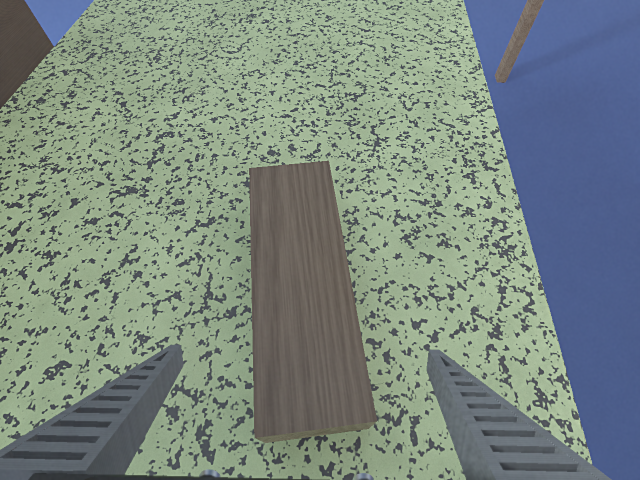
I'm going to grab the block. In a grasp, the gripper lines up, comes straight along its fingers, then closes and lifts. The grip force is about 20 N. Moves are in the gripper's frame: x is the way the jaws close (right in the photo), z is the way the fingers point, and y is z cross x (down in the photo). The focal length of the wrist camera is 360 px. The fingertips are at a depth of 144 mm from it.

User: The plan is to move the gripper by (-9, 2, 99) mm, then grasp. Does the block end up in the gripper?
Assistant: Yes

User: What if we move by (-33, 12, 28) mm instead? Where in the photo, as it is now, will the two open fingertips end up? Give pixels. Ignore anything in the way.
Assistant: (140, 340) and (342, 344)

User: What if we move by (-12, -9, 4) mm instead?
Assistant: (154, 329) and (397, 334)

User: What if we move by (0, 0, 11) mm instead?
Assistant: (192, 339) and (420, 343)

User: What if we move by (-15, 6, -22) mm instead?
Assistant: (116, 406) and (398, 412)
